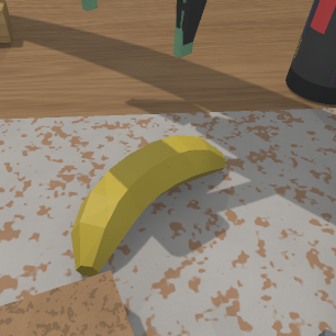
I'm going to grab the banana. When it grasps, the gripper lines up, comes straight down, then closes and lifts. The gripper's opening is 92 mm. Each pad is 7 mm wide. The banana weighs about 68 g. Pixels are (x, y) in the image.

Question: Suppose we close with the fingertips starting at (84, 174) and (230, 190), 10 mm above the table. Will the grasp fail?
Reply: No
